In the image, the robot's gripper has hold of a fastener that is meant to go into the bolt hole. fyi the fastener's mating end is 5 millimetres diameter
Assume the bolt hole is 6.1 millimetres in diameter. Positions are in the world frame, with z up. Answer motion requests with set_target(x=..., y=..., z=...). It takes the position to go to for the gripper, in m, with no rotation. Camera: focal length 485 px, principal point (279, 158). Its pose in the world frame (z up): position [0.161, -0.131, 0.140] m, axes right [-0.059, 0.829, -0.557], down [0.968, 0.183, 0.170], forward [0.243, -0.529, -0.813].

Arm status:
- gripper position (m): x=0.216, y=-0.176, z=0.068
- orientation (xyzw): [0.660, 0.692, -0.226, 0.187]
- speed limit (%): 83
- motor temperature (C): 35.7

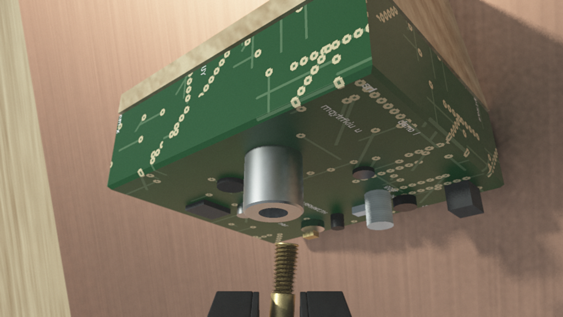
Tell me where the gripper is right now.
x=0.216, y=-0.176, z=0.068

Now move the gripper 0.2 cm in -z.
set_target(x=0.216, y=-0.176, z=0.066)

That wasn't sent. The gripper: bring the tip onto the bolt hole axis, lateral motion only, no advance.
set_target(x=0.216, y=-0.178, z=0.070)
